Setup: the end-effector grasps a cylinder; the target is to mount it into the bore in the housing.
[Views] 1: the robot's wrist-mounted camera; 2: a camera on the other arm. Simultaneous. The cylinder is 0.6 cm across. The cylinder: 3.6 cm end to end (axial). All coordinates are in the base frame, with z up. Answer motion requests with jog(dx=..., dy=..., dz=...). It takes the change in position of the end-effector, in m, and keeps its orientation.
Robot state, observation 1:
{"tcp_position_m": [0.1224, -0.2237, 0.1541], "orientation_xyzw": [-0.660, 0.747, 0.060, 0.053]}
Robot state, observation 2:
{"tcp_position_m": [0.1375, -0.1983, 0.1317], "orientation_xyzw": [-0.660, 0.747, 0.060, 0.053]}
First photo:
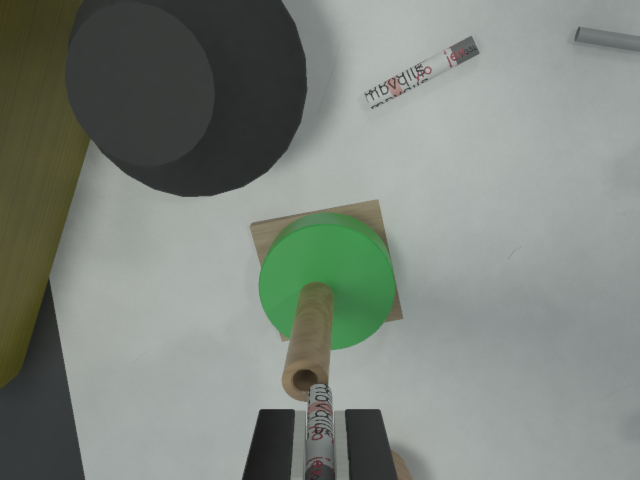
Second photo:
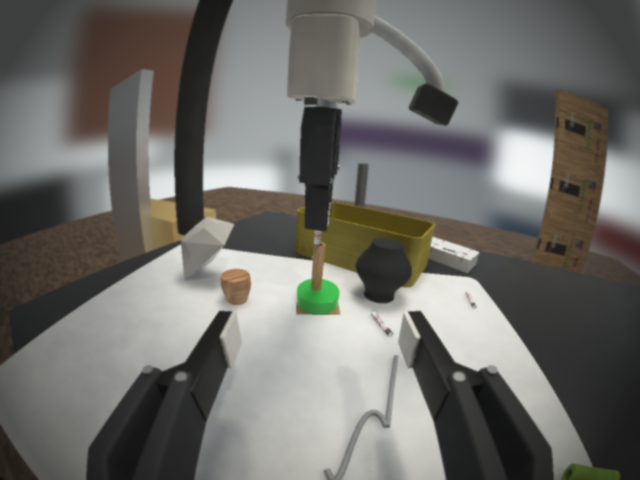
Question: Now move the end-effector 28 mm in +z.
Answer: jog(dx=0.0000, dy=0.0000, dz=0.0280)
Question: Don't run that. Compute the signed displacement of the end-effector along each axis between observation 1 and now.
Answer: [0.0151, 0.0254, -0.0224]
